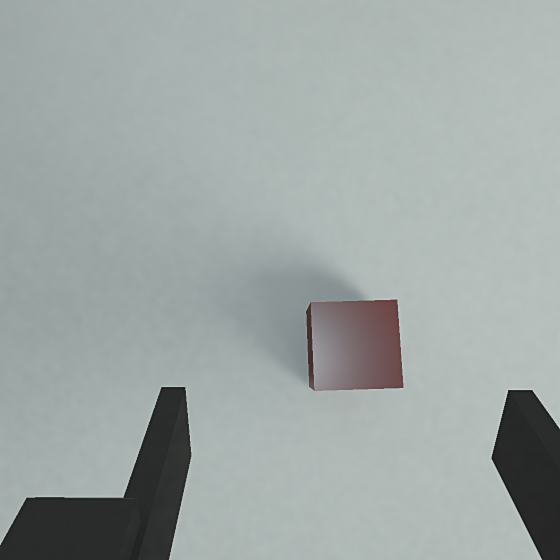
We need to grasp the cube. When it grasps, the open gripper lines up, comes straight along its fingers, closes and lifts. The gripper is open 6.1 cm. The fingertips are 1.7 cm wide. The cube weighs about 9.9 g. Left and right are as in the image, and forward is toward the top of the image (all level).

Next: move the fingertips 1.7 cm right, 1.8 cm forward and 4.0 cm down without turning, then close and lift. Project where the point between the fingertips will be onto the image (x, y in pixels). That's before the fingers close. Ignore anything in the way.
(386, 340)

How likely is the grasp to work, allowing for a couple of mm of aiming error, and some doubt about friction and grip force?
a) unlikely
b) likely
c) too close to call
b
